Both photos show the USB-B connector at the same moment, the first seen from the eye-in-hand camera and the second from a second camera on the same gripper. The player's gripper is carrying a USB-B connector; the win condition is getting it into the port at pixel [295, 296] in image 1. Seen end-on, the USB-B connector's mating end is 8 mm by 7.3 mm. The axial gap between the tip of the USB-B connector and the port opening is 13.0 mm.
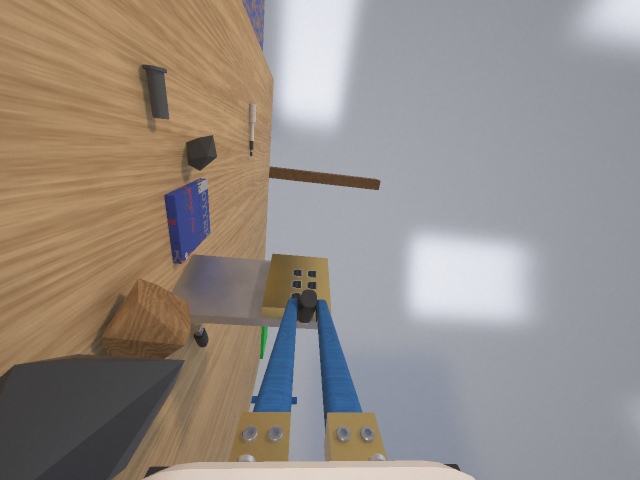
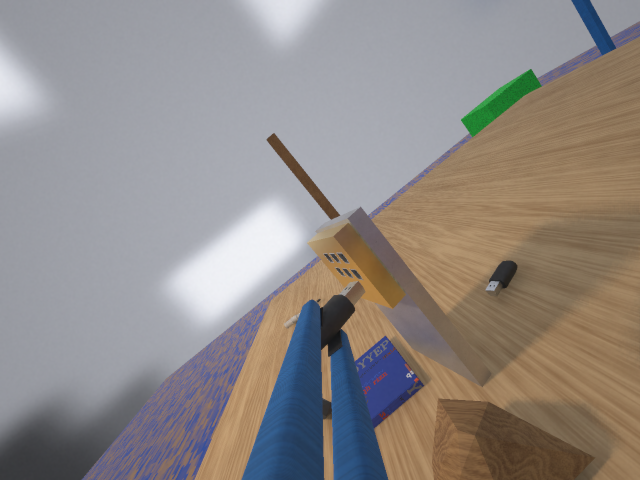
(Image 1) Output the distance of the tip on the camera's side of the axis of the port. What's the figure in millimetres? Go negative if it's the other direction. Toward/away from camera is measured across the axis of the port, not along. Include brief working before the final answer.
Image 1: tip at (302, 319), port at (295, 296)
Image 2: tip at (358, 286), port at (356, 274)
Let g be the gap along the axis, d the offset away from image 1's camera, and s the offset to the right in image 1
s ≈ 8.2 mm
In image 1 it looks -16.8 mm out along the axis: 0.63 g + 0.78 d - 0.02 s = -16.8
In image 2 it looks 3.8 mm out along the axis: 0.96 g + 0.25 d - 0.11 s = 3.8
Solving: g = 13.2 mm, d = -32.0 mm
Final answer: 32.0

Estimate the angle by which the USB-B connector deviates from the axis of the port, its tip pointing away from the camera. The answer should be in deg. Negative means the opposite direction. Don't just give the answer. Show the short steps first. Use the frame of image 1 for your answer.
If it were straight, the USB-B connector would be seen about 34° from end-on
It's seen about 22° from end-on
Its back end leans 34 - 22 = 12° towards the camera, so its tip points away from the camera
Final answer: 12

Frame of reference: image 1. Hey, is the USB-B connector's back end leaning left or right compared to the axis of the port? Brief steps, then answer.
Tip at (302, 319)
30 mm back along its center line: (307, 303)
If it were straight, that would be at (306, 294)
The difference has a component of 2.1 px right
At about 1.45 px/mm, that's 2.1 / 1.45 = 1.4 mm
Its back end leans asin(1.4 / 30) = 3° that way, so its tip points left
Final answer: Right
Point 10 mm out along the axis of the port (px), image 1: (296, 289)
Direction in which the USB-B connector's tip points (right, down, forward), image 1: [-0.17, 0.62, 0.77]
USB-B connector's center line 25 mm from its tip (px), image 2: (327, 321)
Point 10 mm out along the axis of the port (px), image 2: (346, 284)
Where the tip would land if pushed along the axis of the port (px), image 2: (375, 269)
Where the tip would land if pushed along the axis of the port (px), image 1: (301, 329)
